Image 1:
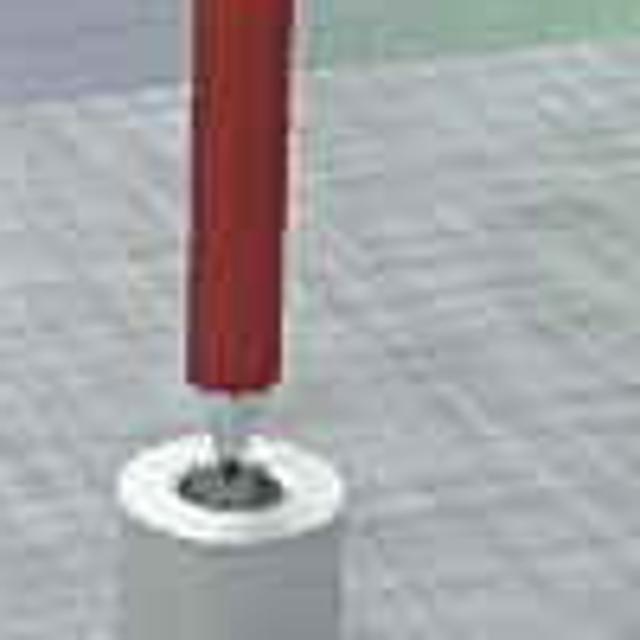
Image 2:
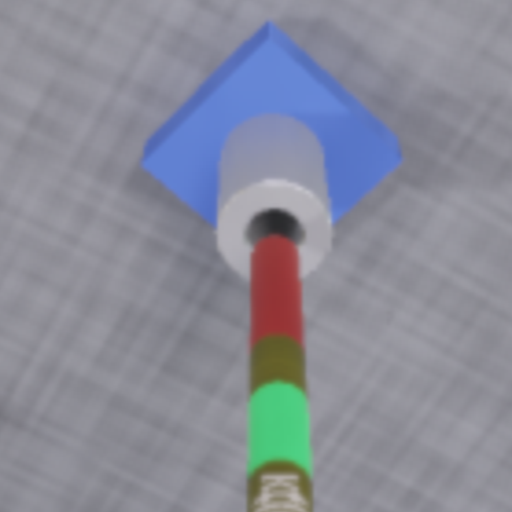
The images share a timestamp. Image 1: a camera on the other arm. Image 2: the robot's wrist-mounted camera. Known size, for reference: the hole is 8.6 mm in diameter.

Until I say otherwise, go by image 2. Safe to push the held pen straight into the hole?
Yes. It's lined up and straight, so guide it straight in.
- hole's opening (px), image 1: [231, 484]
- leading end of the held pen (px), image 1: [229, 481]
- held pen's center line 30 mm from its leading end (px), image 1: [240, 118]
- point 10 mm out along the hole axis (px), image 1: [235, 367]
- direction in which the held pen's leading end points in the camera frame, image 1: [-0.01, 0.88, 0.48]
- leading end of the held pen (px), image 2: [274, 234]
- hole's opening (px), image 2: [274, 235]
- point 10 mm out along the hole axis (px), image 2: [275, 261]
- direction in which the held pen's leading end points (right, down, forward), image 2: [0.05, -0.59, 0.80]
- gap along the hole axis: 0.2 mm
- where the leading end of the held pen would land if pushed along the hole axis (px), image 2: [274, 234]
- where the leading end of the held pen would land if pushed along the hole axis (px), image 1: [229, 483]
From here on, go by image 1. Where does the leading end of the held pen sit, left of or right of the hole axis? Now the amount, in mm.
left, 0.1 mm
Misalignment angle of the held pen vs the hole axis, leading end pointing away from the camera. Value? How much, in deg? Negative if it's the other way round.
0
